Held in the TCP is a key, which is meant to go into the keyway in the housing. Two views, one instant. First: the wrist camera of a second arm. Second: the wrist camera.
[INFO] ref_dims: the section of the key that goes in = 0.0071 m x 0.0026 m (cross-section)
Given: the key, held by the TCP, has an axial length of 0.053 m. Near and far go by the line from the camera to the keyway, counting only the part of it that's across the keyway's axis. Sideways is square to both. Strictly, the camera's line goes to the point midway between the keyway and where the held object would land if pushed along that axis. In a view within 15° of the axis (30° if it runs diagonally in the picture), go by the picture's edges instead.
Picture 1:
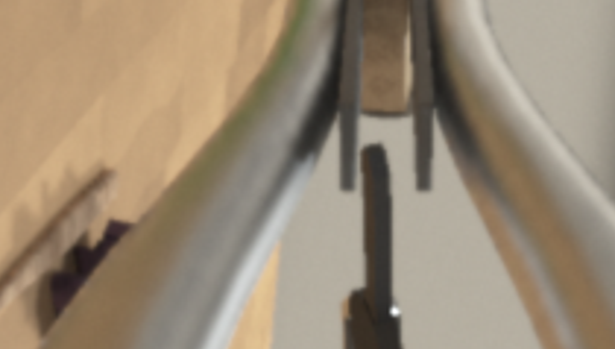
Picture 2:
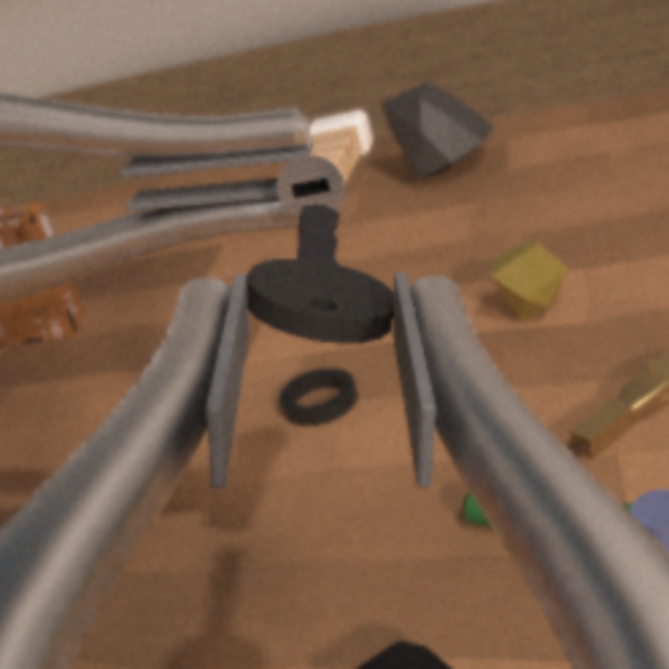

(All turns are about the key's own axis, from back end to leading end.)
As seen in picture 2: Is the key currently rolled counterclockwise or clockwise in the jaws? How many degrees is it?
clockwise, 11 degrees
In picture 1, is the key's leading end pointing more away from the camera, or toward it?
toward
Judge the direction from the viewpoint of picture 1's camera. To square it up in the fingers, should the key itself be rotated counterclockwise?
no
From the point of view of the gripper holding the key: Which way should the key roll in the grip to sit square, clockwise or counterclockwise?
counterclockwise
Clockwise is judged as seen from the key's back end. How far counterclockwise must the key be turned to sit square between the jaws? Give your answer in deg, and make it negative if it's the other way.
11
